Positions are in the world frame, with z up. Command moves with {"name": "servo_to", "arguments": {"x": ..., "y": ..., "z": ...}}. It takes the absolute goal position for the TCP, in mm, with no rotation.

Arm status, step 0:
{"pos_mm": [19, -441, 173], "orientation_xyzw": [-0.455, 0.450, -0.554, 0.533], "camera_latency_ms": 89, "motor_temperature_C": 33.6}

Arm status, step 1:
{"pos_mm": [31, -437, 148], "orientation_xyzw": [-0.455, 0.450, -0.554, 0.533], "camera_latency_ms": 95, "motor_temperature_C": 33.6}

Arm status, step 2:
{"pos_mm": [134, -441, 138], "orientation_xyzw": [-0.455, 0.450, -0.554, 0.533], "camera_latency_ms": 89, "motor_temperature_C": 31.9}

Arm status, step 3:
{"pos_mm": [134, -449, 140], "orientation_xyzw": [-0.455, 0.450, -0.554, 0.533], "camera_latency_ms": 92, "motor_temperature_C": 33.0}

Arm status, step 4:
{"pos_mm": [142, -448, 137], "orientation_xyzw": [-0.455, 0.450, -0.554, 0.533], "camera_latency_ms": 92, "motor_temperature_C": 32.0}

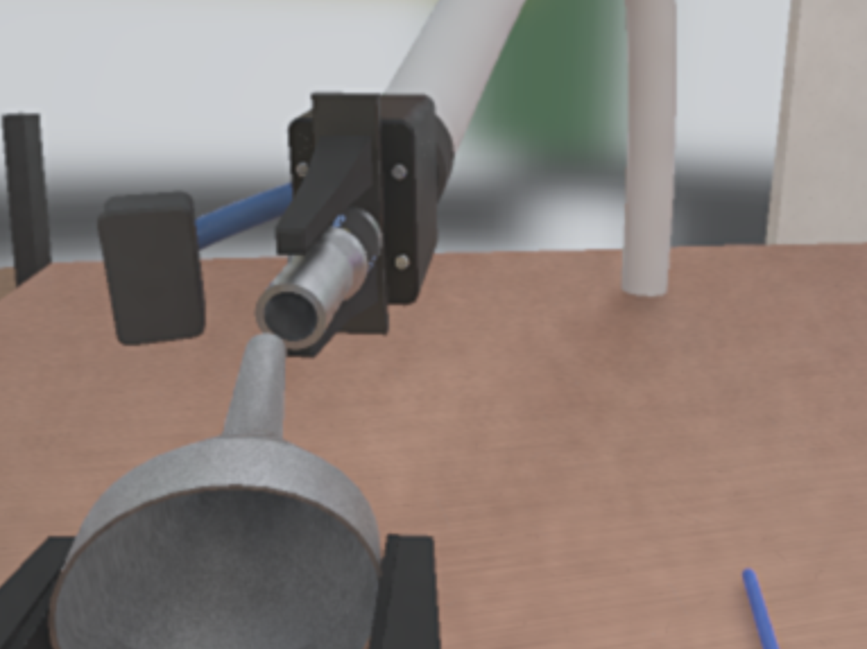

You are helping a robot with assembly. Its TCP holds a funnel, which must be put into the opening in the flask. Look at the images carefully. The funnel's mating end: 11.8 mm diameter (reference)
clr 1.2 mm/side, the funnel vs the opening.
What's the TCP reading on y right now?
-448
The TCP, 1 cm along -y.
{"name": "servo_to", "arguments": {"x": 142, "y": -458, "z": 137}}
